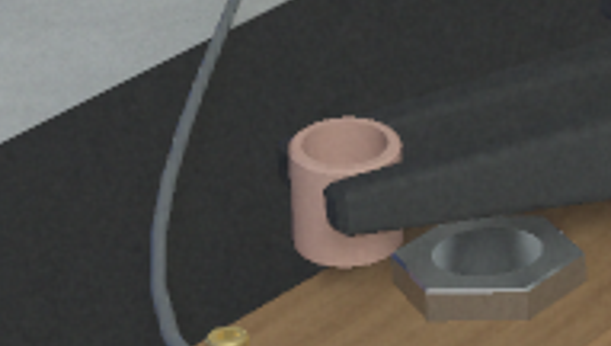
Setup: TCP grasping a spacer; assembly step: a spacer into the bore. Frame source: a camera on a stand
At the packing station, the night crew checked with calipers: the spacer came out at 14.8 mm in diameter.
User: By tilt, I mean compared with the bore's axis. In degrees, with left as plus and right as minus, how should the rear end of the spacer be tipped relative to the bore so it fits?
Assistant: +2.6°
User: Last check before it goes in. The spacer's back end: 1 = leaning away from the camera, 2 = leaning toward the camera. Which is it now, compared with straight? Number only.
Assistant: 2
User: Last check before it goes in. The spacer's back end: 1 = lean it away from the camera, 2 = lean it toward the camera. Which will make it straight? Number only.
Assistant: 1
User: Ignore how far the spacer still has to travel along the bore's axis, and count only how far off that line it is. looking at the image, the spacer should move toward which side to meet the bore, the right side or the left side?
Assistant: the right side
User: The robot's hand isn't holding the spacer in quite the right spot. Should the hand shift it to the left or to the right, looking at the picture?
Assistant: It should shift it to the right.
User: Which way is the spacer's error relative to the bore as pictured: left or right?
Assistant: Left
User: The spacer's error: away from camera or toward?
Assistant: Away from the camera.
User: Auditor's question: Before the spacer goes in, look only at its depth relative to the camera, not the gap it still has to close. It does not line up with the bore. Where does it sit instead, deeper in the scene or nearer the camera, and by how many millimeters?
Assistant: Deeper in the scene, 4 mm
